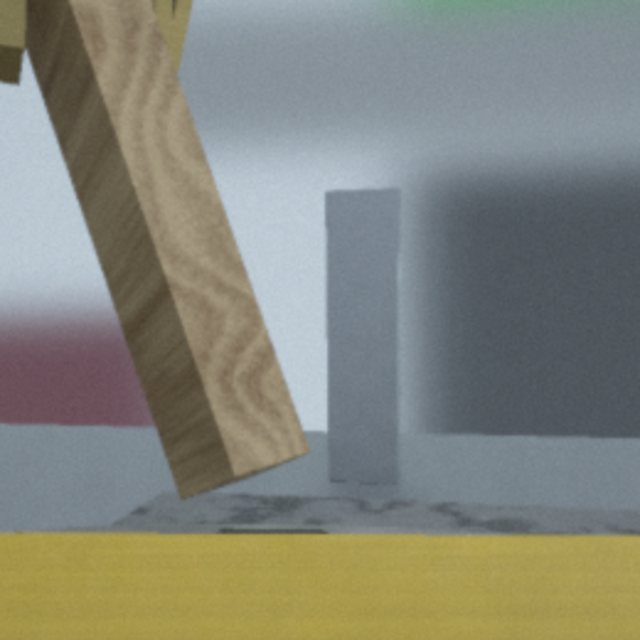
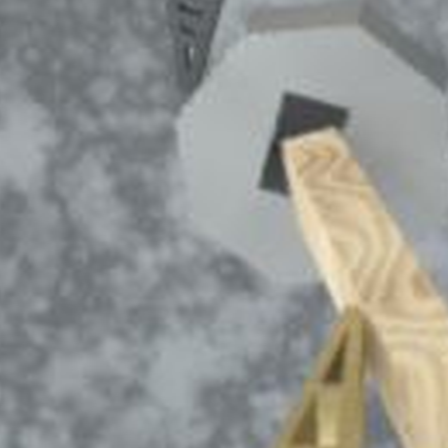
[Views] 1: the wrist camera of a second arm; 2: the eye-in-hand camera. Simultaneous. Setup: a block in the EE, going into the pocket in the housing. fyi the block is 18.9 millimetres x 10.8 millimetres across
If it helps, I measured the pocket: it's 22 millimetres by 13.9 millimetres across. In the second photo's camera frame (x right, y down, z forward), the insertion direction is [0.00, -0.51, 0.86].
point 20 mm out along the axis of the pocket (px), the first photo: [273, 375]
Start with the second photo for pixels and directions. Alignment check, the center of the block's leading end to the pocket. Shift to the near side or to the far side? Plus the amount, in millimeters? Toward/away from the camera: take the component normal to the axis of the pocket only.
2.2 mm to the near side
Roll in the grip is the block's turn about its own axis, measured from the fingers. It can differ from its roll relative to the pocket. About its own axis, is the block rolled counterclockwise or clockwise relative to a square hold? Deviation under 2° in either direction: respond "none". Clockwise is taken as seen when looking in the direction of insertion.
counterclockwise
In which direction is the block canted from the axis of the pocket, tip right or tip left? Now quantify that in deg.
19.7° left
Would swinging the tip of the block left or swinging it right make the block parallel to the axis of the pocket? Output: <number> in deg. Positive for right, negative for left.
19.7
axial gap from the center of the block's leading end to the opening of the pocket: 6.9 mm
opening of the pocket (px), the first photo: [272, 531]
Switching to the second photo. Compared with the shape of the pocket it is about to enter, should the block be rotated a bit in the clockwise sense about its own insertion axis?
Yes
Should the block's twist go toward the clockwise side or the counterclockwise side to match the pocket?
clockwise
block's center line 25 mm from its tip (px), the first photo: [180, 298]
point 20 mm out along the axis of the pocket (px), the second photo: [292, 186]
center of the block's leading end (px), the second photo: [315, 176]
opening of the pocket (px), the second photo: [303, 149]
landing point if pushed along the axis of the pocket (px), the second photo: [318, 163]
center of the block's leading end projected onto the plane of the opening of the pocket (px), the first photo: [242, 531]
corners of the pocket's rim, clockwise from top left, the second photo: [284, 90], [351, 109], [321, 206], [257, 188]
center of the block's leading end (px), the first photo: [242, 478]
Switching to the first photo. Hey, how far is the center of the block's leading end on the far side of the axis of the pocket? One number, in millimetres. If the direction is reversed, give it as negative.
2.1
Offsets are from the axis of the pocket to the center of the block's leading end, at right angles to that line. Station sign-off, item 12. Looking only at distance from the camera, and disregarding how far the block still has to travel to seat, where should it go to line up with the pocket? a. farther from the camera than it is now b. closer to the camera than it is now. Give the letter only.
b
